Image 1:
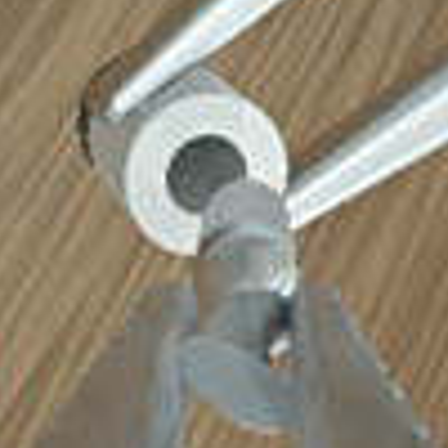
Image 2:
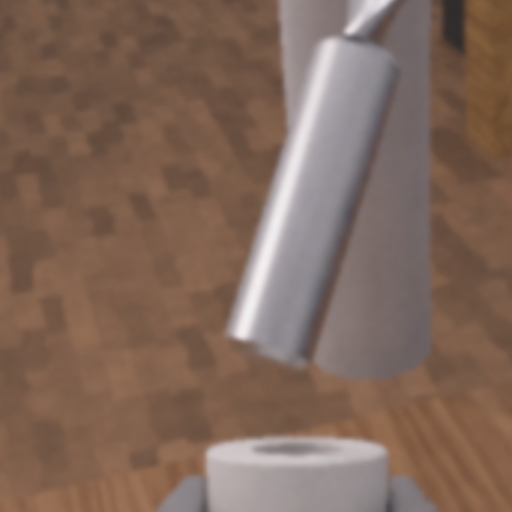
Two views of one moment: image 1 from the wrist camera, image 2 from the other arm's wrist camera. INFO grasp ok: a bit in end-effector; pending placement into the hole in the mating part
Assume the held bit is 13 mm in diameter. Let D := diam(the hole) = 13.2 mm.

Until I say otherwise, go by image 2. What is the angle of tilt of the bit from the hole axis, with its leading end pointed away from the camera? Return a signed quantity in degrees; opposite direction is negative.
-10
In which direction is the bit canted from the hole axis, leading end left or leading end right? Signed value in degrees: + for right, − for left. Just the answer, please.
-18
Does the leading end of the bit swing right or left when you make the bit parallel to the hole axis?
right
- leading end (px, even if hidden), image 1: (247, 221)
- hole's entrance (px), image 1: (207, 175)
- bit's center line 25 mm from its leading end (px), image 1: (245, 248)
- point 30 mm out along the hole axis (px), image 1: (266, 235)
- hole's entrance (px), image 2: (297, 449)
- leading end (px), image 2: (265, 359)
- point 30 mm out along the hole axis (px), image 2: (296, 234)
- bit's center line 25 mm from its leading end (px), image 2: (317, 191)
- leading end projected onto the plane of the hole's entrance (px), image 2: (266, 449)
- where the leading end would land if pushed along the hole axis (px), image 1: (222, 197)
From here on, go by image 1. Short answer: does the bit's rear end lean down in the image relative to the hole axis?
no
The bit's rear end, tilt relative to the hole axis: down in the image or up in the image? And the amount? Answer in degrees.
10° up
